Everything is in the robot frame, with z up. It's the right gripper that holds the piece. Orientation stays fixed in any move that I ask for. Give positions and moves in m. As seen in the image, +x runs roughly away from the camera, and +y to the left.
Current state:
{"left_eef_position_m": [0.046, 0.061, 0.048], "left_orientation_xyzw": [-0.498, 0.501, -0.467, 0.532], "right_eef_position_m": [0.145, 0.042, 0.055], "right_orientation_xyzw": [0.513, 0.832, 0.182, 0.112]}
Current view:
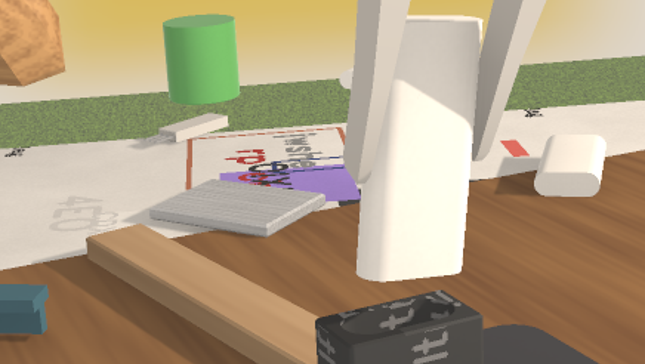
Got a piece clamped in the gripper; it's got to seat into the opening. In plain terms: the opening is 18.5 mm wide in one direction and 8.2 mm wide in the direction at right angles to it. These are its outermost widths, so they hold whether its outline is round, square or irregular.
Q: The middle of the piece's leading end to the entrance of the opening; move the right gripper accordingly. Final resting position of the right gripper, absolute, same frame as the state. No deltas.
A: [0.146, 0.044, 0.047]
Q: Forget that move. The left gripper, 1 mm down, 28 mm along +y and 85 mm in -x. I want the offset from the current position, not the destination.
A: [-0.085, 0.028, -0.001]
